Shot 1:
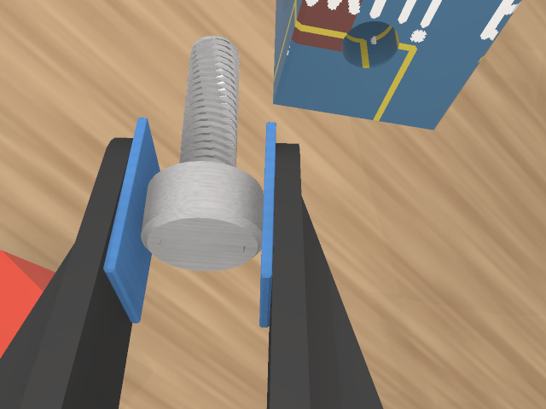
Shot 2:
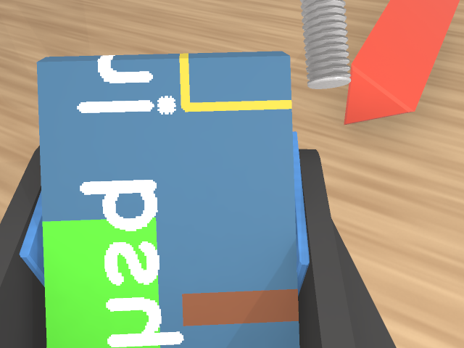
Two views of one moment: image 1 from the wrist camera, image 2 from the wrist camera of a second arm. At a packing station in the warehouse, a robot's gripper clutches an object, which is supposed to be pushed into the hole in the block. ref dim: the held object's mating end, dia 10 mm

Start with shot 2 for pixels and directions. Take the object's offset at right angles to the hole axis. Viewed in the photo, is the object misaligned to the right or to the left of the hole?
Right
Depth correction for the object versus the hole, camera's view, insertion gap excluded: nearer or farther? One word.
nearer
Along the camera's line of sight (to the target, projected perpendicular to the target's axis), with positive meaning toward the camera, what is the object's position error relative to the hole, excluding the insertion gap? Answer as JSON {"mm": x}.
{"mm": -12}
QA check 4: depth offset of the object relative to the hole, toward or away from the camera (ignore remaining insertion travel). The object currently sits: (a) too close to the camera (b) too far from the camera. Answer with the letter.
b
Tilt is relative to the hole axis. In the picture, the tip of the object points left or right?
right
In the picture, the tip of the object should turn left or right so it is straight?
left
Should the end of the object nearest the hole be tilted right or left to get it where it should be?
left
